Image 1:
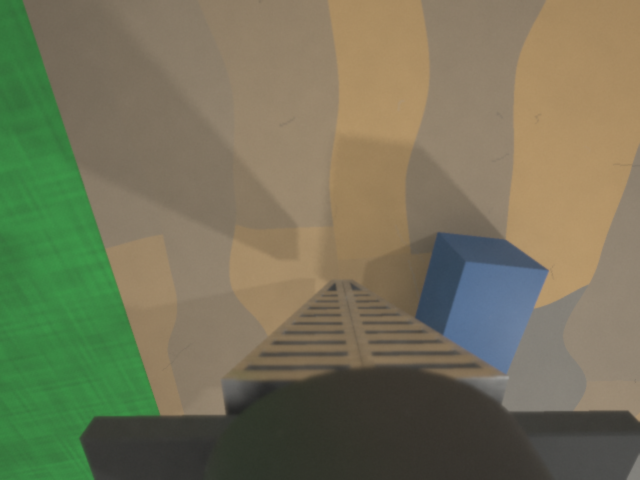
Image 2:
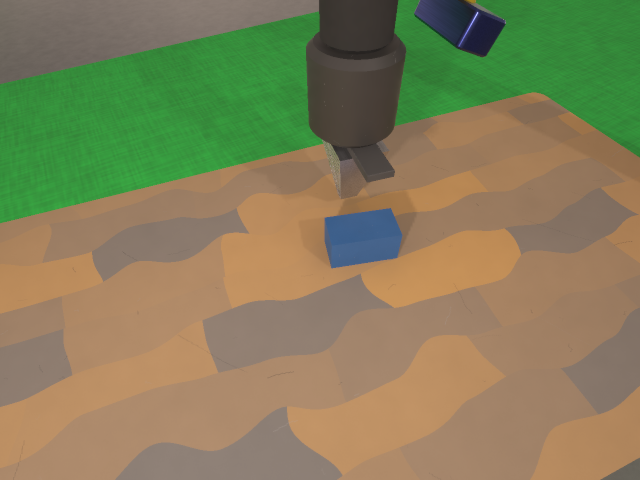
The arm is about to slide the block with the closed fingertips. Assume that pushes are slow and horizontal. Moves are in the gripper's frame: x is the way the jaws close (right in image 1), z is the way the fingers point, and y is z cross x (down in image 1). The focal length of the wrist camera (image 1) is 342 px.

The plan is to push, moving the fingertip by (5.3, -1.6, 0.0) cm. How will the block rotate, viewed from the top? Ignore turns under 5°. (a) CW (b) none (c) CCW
a

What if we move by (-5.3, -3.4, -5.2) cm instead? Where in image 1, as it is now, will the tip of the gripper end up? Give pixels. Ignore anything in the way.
(113, 288)

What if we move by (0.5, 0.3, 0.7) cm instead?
(351, 294)

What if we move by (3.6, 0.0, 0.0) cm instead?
(432, 295)
